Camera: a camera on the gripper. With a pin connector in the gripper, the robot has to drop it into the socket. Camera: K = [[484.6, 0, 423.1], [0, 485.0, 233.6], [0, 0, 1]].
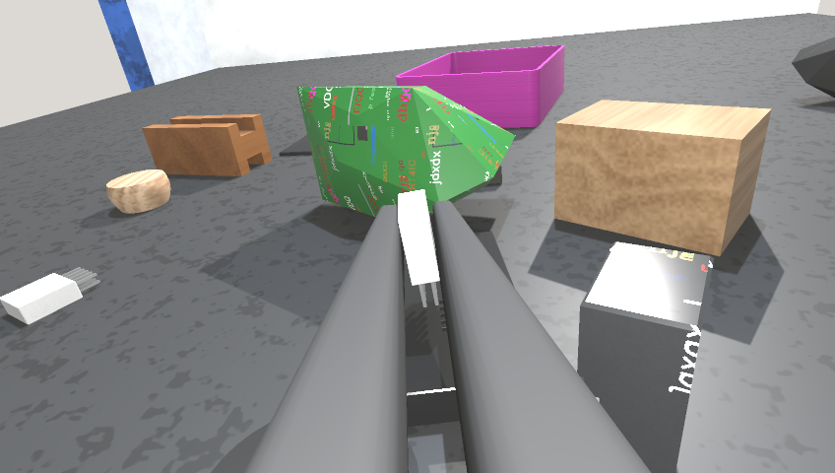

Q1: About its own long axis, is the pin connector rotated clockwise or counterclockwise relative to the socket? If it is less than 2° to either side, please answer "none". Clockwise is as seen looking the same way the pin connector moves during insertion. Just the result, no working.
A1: none
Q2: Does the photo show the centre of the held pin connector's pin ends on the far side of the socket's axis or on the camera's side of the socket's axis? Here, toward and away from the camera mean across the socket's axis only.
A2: Far side
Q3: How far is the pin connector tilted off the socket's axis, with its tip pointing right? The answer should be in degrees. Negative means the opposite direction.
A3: 4
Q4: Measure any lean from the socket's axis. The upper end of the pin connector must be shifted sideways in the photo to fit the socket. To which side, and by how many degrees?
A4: Right, 4°
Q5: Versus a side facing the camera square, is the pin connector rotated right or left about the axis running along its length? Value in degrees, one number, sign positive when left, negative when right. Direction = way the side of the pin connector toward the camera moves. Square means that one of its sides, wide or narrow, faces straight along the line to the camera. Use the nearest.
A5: 3
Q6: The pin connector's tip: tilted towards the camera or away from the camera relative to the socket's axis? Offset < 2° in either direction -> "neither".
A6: neither
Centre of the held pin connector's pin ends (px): (429, 292)
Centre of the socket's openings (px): (448, 314)
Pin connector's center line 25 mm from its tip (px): (414, 218)
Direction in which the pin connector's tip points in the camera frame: [0.17, 0.88, 0.44]
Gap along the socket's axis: 6.6 mm
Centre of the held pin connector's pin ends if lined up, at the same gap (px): (447, 296)
